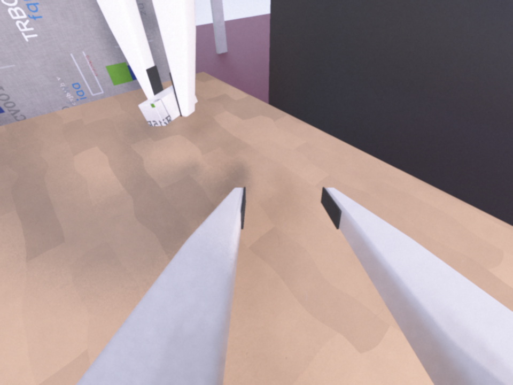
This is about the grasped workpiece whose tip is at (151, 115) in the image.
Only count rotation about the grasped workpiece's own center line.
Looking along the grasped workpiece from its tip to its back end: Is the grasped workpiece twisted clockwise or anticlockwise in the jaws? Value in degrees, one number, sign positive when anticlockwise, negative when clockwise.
13.5
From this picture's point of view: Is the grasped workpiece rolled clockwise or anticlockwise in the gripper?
Anticlockwise
